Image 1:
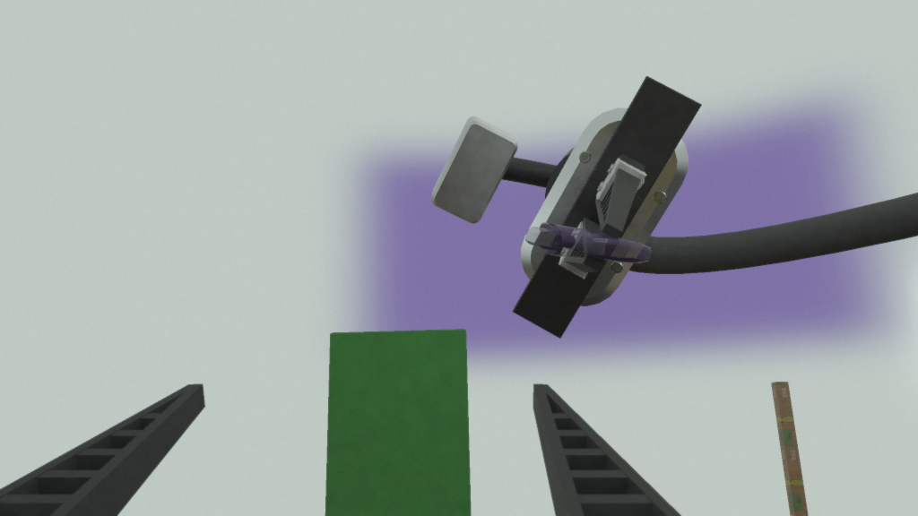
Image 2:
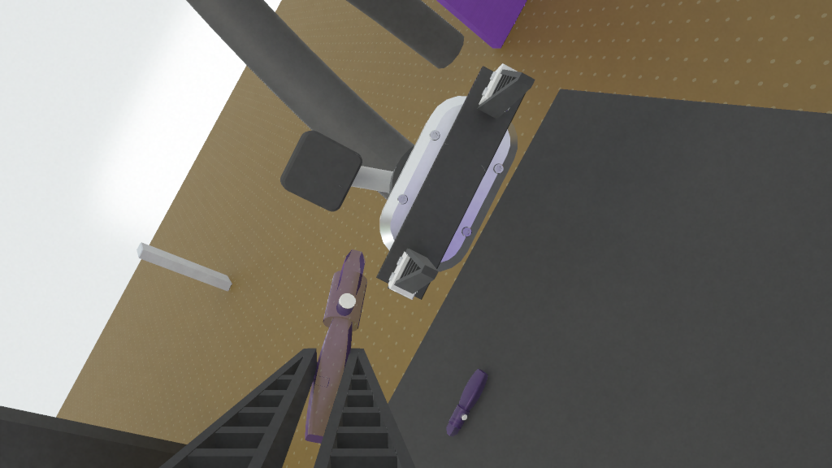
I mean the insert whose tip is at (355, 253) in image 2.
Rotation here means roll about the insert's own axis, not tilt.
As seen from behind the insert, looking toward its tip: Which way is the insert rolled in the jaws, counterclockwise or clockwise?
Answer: clockwise

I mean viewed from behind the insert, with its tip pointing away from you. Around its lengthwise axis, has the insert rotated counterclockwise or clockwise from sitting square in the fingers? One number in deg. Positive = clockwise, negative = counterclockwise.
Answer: 16
